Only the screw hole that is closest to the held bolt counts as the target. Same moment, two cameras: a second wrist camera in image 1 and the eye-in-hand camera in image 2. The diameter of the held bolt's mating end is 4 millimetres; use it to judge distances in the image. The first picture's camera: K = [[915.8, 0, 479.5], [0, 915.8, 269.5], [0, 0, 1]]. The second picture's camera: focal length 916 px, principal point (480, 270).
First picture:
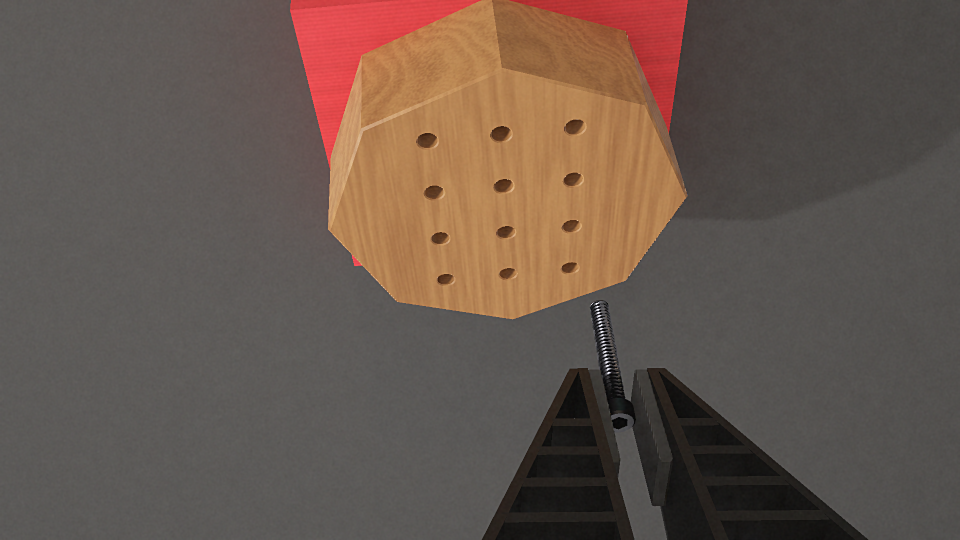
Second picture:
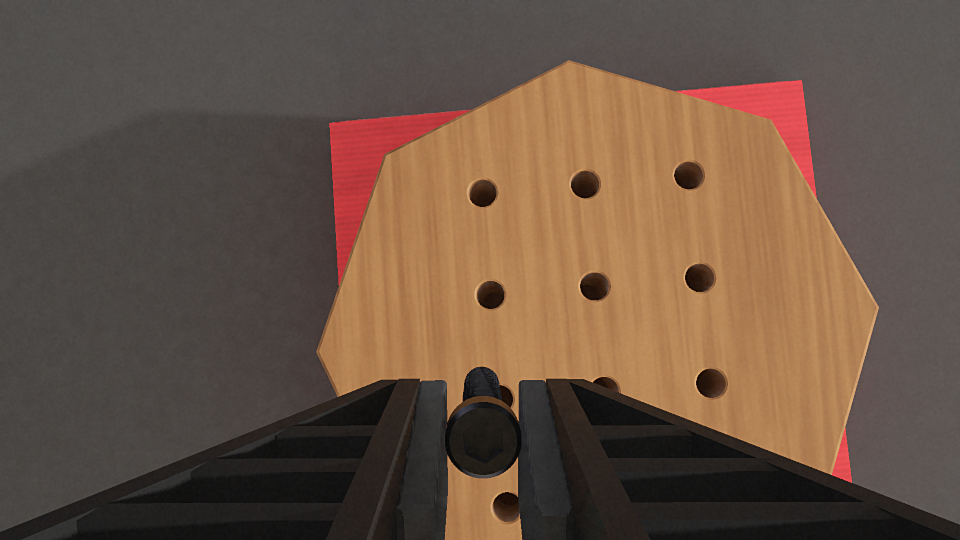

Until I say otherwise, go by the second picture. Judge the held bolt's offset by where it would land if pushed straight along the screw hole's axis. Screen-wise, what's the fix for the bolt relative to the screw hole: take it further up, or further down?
Take it further down on the screen.
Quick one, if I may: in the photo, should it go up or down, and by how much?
Down, 2.4 mm
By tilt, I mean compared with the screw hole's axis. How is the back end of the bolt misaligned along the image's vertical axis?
Tilted down
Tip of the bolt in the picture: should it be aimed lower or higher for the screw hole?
lower
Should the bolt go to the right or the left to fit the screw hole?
It should go to the right.
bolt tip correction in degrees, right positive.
3
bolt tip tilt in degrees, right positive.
-3
